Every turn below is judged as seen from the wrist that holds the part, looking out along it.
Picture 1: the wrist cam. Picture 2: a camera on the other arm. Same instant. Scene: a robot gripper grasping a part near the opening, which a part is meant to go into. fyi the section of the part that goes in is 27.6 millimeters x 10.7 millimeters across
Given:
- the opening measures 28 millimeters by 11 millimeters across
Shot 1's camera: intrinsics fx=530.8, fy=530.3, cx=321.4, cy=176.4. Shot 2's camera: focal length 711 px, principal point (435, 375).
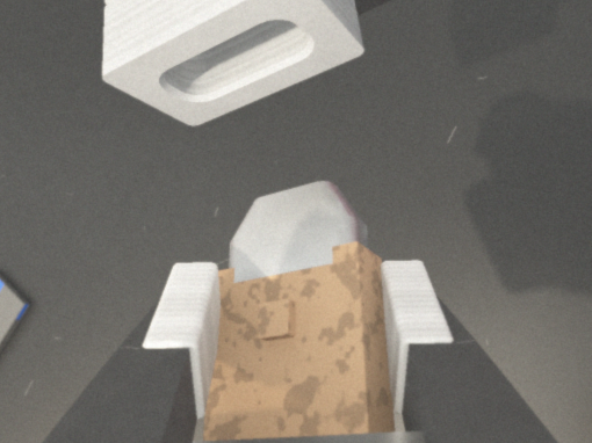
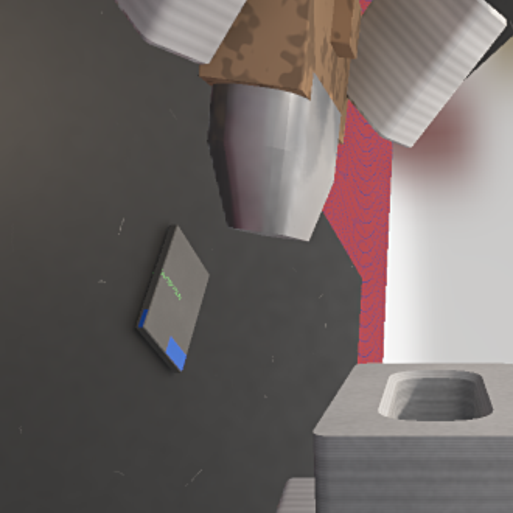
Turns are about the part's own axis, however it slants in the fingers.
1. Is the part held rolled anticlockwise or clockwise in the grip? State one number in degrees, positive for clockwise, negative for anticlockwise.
-31
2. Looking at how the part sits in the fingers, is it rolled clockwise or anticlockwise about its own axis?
anticlockwise
